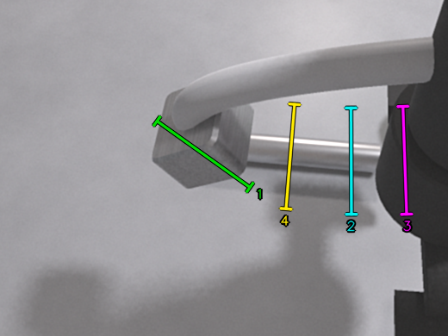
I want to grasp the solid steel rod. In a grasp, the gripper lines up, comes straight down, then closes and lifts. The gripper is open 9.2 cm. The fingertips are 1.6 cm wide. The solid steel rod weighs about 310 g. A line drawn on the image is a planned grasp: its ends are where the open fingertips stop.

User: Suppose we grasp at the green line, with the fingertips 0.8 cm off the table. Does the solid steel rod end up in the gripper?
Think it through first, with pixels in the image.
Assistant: Open fingertips: [157, 121] and [249, 187]
Way in: clear.
The fingers overlap it by 1.2 cm from their tips.
They only catch its edge, so the first finger pushes it aside.
Answer: No.
